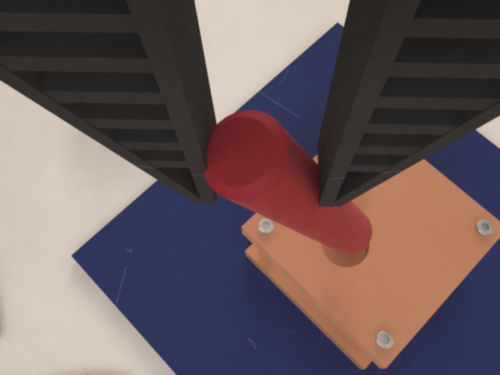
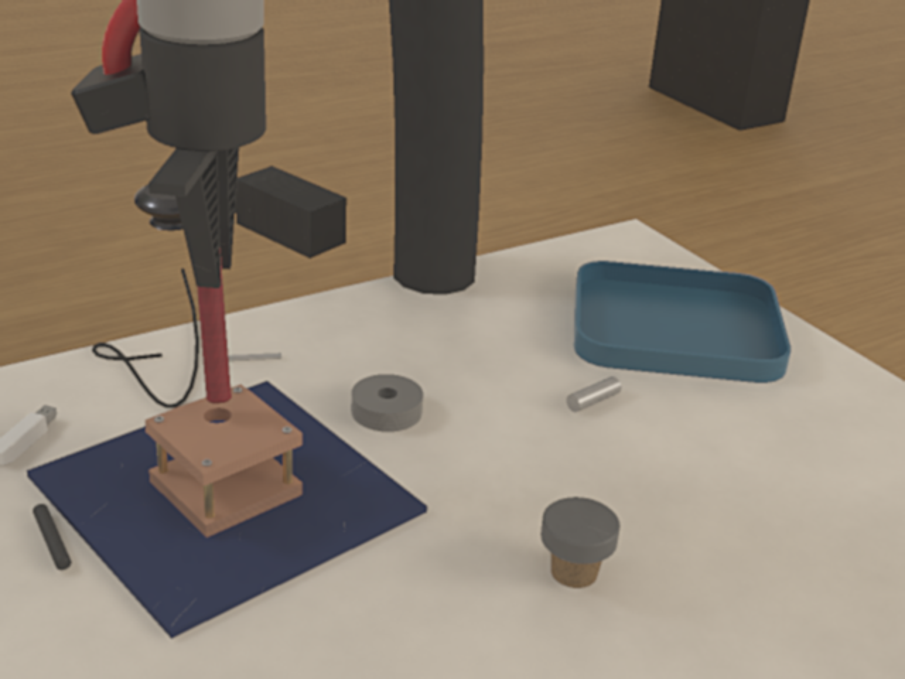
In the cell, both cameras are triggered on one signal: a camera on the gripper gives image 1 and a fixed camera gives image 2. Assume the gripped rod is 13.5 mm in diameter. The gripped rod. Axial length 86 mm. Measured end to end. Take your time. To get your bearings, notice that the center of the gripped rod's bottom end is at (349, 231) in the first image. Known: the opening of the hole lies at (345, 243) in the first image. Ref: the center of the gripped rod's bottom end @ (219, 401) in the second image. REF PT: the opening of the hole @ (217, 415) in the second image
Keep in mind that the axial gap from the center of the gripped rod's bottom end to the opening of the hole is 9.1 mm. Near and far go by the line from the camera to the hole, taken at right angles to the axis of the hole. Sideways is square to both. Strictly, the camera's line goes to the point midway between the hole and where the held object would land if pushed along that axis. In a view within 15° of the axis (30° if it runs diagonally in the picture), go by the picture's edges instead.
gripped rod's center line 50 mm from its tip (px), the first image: (306, 199)
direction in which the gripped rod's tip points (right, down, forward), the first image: [0.35, 0.20, 0.92]
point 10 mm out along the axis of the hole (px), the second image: (216, 399)
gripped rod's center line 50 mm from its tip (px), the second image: (211, 308)
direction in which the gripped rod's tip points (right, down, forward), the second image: [0.04, 0.98, 0.18]
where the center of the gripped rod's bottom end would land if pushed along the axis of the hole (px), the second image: (219, 415)
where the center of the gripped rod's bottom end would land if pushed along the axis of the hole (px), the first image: (345, 239)

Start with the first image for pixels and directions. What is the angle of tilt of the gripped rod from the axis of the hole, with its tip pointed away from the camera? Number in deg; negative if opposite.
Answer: 17

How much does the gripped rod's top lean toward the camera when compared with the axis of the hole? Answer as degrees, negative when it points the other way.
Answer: 17

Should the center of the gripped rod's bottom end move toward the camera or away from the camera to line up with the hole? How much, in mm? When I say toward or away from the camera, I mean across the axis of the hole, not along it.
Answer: toward, 1.0 mm

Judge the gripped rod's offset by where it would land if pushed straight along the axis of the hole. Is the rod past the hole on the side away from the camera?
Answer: Yes

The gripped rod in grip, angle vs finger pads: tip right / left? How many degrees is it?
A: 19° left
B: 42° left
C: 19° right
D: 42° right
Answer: C
